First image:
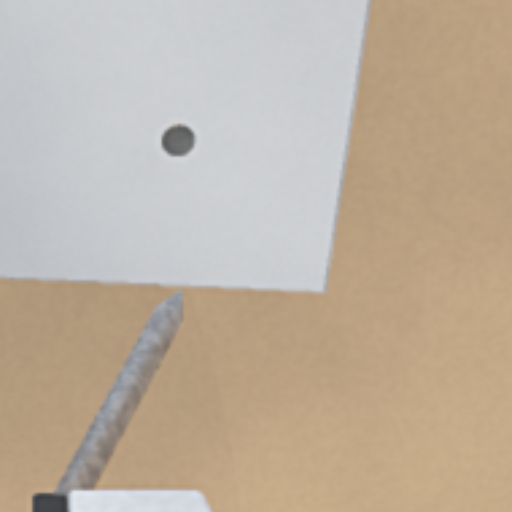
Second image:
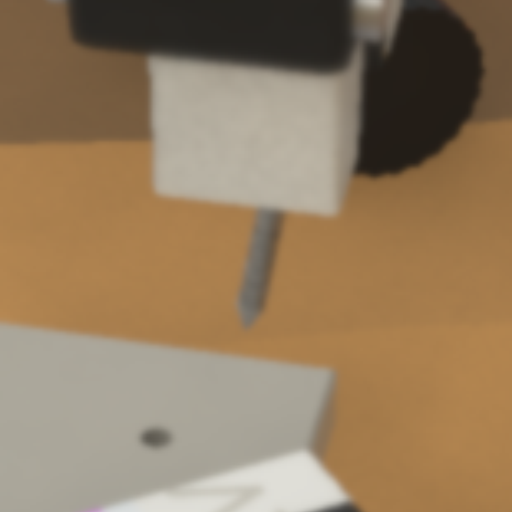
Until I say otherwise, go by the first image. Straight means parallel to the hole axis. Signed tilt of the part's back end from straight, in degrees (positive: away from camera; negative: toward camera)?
+5°
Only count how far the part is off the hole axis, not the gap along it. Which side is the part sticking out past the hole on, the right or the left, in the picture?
left
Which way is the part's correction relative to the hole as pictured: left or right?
Right
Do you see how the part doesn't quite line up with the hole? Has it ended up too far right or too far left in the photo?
It's ended up too far left.
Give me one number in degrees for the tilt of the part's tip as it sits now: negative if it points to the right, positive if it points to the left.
-21°
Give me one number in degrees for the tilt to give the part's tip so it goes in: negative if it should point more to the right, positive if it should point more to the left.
+21°
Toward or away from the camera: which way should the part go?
Toward the camera
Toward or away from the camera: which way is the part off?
Away from the camera
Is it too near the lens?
No
